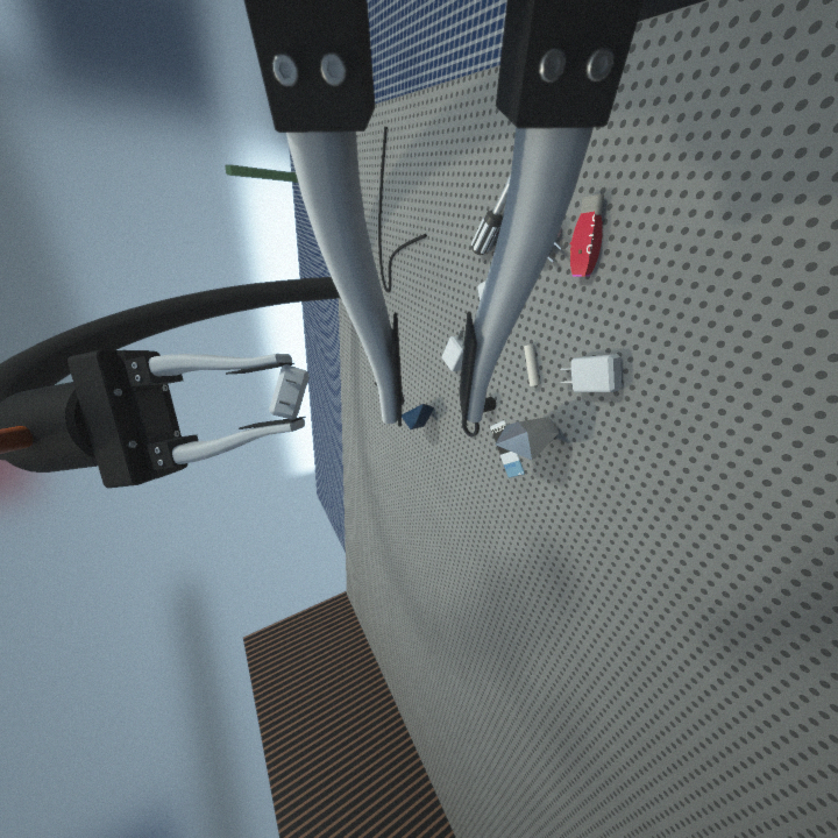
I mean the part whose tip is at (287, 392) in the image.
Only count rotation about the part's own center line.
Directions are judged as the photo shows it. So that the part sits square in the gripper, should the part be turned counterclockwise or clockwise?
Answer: counterclockwise

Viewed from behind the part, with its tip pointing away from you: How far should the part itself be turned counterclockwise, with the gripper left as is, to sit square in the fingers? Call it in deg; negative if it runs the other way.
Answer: -26

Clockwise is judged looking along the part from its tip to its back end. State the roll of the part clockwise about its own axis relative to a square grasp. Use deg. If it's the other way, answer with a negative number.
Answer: 26
